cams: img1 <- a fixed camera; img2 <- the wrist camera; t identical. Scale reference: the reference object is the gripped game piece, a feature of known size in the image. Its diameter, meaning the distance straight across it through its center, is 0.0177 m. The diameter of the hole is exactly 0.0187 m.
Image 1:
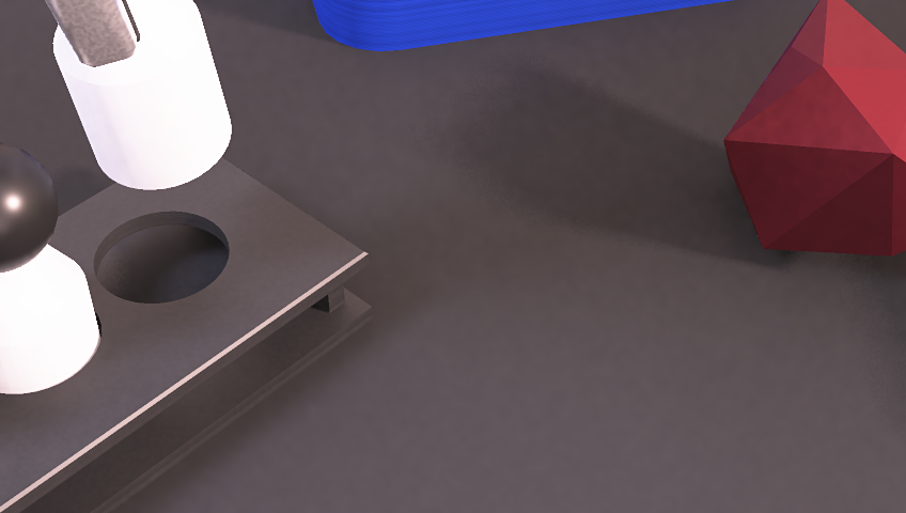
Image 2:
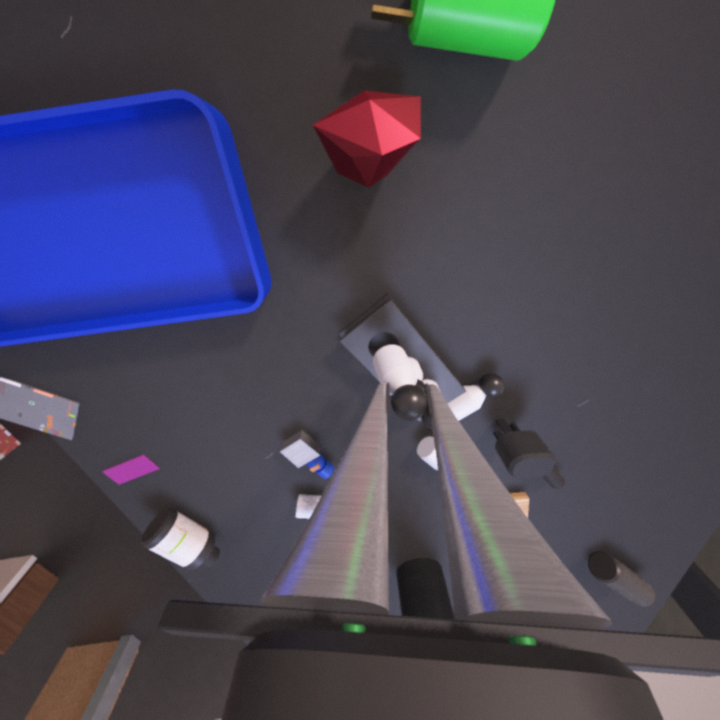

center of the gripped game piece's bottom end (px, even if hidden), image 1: (164,140)
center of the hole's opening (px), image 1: (161,255)
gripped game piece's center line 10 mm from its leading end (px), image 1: (145,85)
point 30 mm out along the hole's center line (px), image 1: (127,80)
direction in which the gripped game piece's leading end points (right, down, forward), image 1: [0.08, 0.62, 0.78]
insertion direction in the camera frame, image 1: [0.01, 0.73, 0.69]
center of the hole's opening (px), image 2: (383,346)
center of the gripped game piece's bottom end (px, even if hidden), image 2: (389,358)
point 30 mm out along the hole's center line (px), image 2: (390,373)
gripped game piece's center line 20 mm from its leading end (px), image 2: (400,382)
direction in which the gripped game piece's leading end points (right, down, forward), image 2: [-0.18, -0.56, 0.81]
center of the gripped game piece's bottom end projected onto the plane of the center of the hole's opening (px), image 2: (384,341)
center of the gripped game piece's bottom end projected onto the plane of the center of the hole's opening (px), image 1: (185,255)
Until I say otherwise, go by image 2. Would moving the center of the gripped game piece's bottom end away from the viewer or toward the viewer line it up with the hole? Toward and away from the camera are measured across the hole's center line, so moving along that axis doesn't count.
away
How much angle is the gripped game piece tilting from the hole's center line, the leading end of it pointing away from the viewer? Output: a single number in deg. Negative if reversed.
-7
